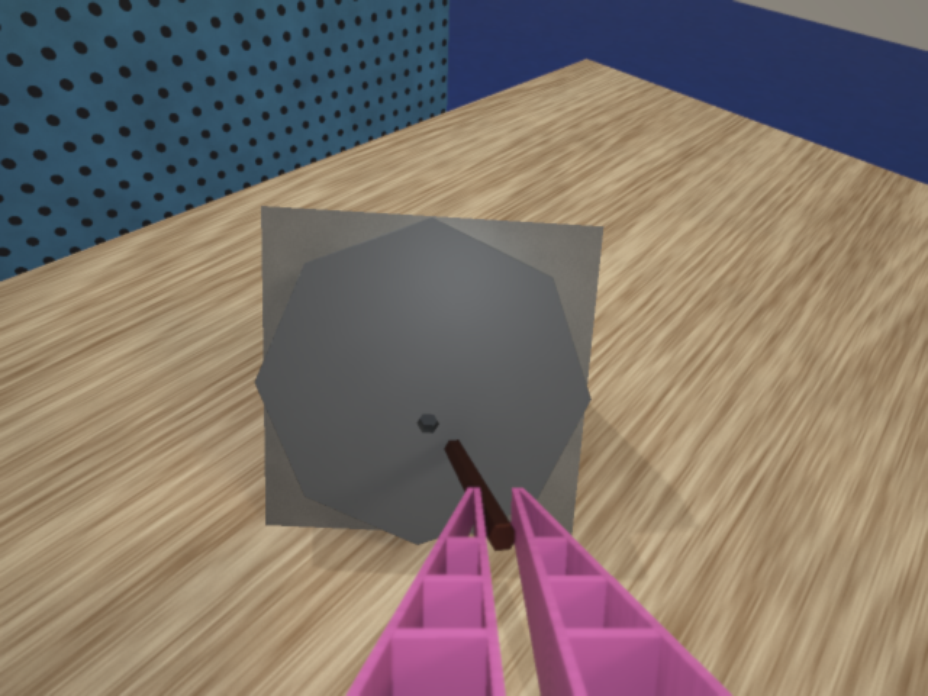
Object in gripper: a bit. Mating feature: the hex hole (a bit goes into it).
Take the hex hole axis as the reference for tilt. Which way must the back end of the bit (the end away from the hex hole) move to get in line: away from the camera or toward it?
Away from the camera
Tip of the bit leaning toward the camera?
No
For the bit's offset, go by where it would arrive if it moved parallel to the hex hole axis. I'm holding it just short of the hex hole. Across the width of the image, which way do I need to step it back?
To the left.
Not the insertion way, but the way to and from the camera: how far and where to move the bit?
7.7 mm closer to the camera
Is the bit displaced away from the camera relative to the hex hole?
Yes
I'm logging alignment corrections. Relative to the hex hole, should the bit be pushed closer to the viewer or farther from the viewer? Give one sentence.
It should be pushed closer to the viewer.
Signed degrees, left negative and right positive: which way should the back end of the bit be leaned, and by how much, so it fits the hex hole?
-10°
